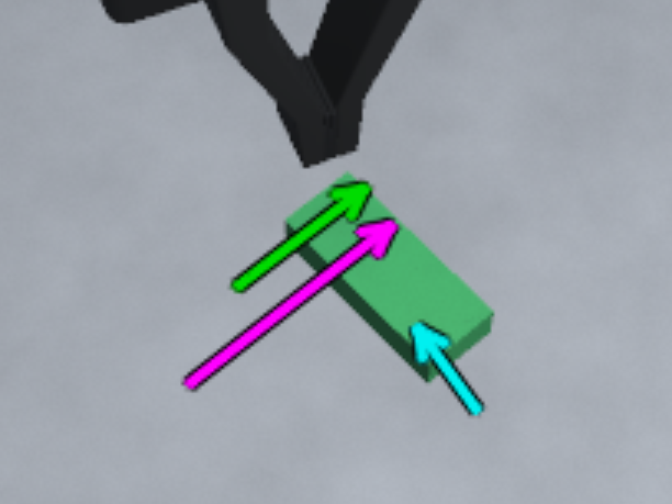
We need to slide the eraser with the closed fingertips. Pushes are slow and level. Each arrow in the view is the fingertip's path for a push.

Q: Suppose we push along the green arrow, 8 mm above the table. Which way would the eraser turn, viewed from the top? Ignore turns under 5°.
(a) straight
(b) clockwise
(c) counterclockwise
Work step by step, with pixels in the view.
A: The push goes from (238, 285) to (364, 189).
In the view, it goes mostly right.
The center of mass is at (387, 276).
The push's line passes above the center of mass.
Pushing right, above the center of mass, turns it clockwise.
Answer: b
